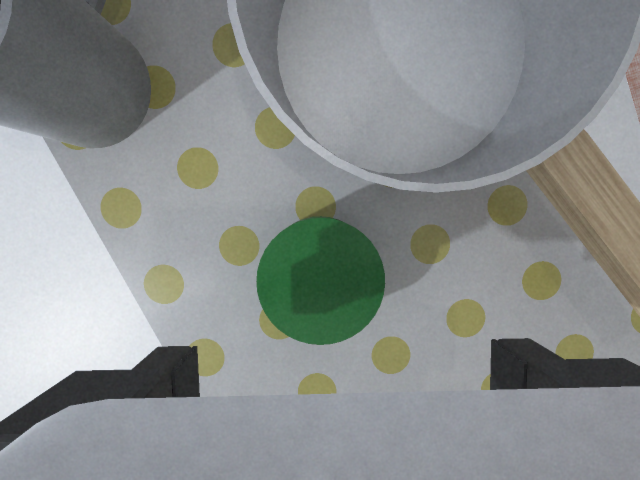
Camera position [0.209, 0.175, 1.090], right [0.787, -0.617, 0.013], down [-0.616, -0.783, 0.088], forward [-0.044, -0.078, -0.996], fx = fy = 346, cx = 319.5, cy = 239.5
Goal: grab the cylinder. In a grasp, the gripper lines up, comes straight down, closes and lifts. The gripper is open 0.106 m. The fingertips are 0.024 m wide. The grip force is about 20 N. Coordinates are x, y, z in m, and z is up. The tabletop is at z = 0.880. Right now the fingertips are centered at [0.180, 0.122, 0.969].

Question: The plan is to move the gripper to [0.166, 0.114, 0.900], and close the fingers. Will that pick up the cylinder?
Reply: No

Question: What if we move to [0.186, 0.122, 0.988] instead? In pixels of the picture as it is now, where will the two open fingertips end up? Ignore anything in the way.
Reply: [192, 396] and [534, 388]

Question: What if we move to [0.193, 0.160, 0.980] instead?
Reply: [140, 280] and [468, 273]
